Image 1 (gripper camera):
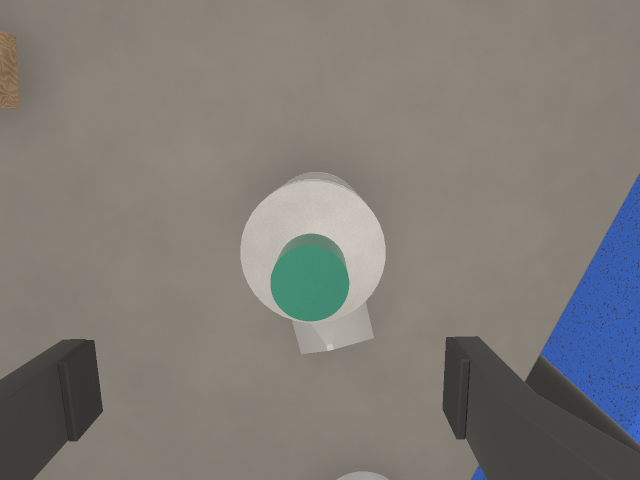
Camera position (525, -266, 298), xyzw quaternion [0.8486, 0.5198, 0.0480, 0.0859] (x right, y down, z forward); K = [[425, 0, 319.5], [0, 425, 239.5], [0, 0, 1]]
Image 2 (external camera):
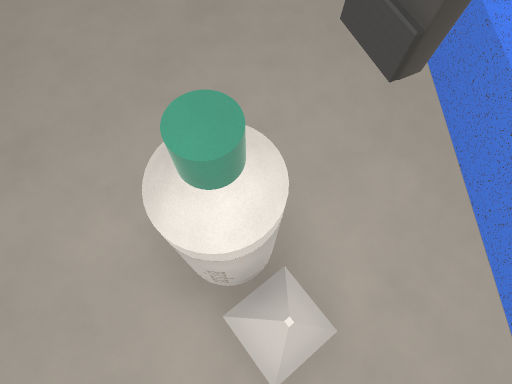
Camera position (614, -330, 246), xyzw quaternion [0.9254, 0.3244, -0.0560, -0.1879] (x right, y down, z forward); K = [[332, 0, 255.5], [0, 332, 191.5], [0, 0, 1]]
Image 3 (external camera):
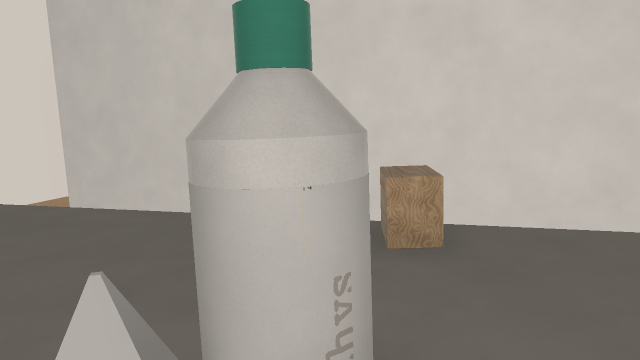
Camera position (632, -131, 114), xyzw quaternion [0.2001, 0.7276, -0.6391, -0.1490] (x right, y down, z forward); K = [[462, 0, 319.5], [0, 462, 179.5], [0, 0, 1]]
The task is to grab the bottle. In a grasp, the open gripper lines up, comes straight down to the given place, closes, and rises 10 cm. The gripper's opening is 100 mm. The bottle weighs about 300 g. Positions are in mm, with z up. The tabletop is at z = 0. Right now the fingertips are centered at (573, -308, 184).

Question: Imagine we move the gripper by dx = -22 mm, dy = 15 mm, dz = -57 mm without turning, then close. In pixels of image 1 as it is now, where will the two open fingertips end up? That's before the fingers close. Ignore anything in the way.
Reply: (172, 245) and (416, 243)

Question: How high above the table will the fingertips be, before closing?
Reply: 128 mm

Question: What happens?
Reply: It's held firmly, and lifts cleanly.

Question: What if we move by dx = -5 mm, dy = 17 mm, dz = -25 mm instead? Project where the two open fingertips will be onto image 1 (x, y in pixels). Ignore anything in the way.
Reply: (169, 306) and (462, 303)

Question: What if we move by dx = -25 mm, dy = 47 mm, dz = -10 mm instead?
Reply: (205, 222) and (546, 219)

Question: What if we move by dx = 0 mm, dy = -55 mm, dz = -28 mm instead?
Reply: (13, 398) and (284, 397)

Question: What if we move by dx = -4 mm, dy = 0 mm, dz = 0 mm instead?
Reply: (92, 364) and (438, 362)

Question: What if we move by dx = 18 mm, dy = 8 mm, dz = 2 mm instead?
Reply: (151, 417) and (495, 415)
